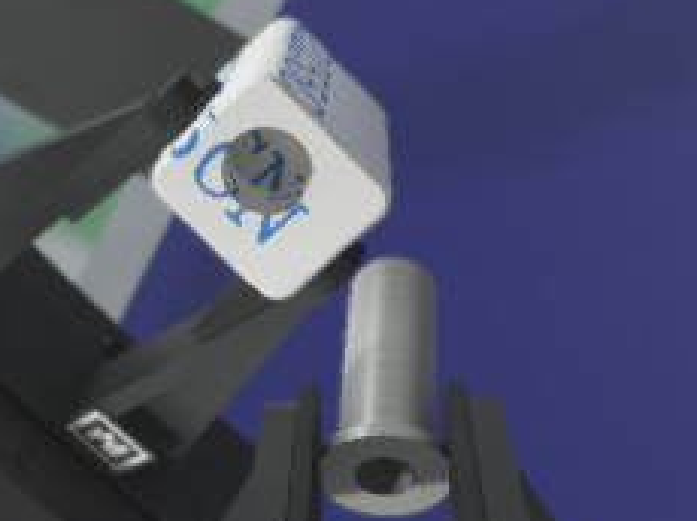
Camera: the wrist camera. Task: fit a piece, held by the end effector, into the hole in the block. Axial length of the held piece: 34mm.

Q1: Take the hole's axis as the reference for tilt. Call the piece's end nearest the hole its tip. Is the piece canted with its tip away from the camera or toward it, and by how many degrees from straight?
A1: Tip toward the camera, 18°

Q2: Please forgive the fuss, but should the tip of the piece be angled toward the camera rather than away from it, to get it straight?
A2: No

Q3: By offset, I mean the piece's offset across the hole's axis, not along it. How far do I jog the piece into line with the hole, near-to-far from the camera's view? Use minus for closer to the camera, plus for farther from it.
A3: -14 mm

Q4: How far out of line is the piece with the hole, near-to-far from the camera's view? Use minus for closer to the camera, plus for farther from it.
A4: +14 mm

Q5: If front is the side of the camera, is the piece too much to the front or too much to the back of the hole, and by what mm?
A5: Too much to the back, 14 mm.

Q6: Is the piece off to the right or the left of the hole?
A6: It's off to the right.
